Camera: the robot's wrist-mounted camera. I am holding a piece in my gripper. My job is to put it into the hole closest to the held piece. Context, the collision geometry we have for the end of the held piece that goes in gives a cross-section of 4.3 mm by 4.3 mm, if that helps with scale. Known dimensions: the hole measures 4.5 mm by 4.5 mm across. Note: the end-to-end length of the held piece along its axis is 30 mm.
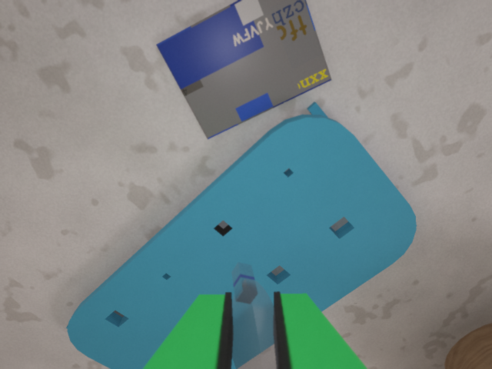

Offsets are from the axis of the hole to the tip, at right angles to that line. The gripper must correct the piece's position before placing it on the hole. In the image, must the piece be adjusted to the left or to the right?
To the left

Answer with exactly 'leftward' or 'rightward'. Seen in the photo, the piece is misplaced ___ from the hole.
rightward

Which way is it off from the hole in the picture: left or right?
Right

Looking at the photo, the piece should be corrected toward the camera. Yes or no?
Yes

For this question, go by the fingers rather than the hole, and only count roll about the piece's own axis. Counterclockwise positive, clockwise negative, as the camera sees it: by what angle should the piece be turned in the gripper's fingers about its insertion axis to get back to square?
28°

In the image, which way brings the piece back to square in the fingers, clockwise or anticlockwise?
anticlockwise

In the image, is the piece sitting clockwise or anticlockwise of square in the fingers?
clockwise

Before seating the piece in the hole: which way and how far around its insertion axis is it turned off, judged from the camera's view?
counterclockwise 21°

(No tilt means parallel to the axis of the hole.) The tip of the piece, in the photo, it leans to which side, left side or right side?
left

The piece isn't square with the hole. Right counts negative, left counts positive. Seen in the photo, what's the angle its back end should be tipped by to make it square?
6°

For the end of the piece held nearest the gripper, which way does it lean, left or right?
right

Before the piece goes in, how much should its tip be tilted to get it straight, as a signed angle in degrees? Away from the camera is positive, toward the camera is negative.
+8°

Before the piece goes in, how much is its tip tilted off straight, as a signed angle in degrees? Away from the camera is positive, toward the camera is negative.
-8°
